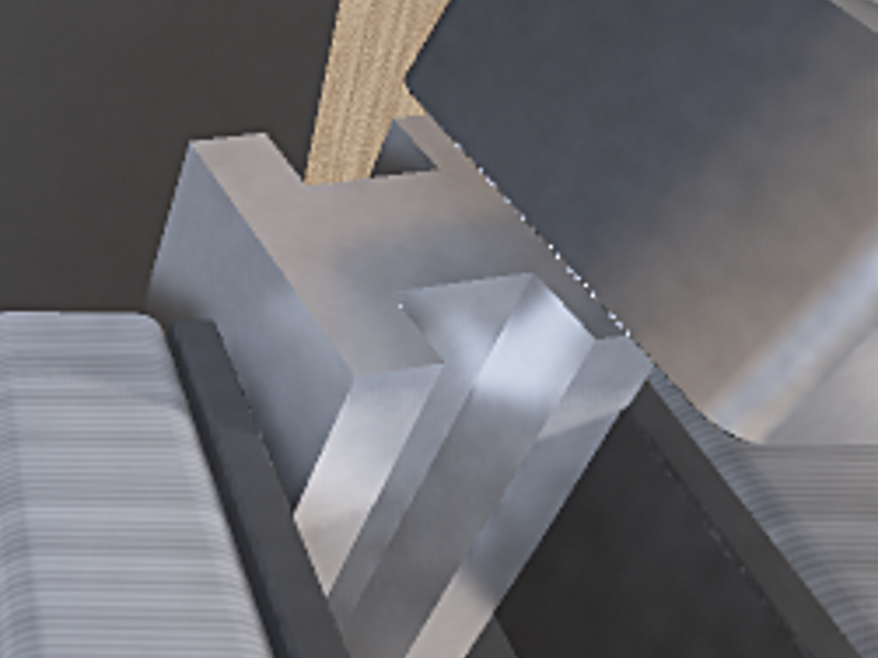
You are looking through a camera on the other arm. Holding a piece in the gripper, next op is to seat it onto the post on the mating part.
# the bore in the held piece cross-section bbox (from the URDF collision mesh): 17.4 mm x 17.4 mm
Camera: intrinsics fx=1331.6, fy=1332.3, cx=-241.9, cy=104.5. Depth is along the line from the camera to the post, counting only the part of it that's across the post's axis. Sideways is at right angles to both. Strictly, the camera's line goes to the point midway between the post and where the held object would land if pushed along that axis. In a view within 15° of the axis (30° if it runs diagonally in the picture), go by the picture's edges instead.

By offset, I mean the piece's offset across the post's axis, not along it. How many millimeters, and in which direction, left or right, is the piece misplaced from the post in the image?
12 mm, right
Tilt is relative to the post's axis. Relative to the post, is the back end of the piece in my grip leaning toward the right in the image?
Yes
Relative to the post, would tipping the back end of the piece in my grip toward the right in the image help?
No
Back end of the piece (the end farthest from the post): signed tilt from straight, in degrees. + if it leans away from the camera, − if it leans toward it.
8°
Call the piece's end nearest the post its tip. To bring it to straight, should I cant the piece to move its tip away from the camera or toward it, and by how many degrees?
Tip away from the camera, 8°
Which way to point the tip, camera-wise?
Away from the camera.
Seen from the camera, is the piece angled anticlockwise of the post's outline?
No
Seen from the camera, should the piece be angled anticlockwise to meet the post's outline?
Yes
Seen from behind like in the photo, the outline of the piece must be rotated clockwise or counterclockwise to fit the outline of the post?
counterclockwise
